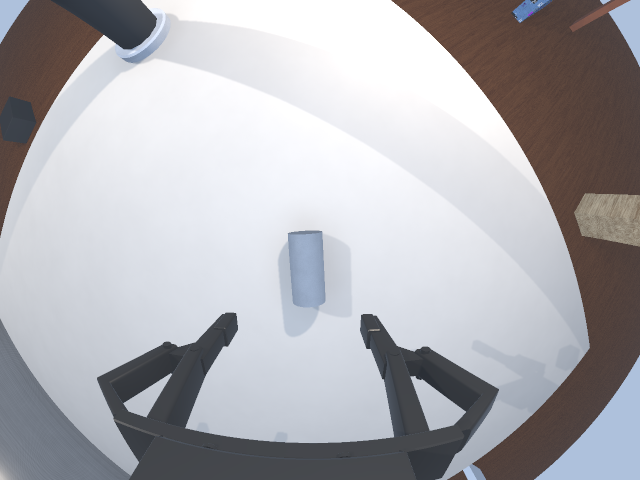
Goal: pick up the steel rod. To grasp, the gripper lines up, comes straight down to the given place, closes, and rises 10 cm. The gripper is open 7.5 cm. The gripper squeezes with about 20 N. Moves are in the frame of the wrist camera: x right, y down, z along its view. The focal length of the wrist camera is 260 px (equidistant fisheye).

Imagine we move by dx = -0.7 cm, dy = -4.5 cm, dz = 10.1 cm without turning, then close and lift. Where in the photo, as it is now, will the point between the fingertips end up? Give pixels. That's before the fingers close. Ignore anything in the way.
(299, 245)

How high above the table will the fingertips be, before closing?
2.8 cm

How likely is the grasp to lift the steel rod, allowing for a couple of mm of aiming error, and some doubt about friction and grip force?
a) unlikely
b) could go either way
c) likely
a
